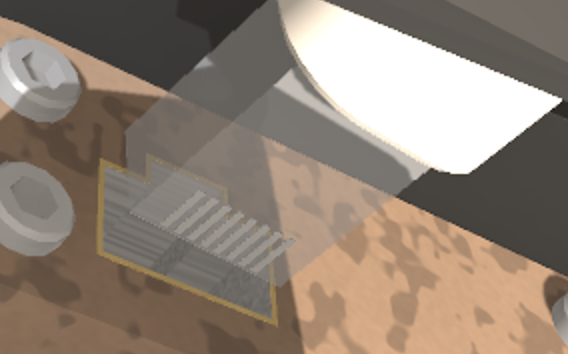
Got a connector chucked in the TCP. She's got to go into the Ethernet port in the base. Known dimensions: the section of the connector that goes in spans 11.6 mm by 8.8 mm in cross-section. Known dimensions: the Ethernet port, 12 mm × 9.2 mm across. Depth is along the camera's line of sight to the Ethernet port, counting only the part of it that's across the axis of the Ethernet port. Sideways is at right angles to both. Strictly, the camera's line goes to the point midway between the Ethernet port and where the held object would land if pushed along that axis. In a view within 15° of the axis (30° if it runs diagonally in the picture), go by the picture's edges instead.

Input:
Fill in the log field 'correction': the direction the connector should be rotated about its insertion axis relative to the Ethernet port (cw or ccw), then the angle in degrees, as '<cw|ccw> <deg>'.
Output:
cw 2

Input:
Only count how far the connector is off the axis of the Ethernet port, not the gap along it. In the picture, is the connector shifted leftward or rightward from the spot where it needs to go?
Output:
It's shifted leftward.

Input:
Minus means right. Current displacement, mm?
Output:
1 mm

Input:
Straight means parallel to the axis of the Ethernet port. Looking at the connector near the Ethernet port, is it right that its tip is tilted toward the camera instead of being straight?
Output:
Yes

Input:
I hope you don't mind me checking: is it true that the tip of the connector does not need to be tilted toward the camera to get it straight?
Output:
Yes

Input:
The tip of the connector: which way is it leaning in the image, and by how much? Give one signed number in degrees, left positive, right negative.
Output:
5°

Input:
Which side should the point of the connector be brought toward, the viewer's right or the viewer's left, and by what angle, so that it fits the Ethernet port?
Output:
The viewer's right, 5°
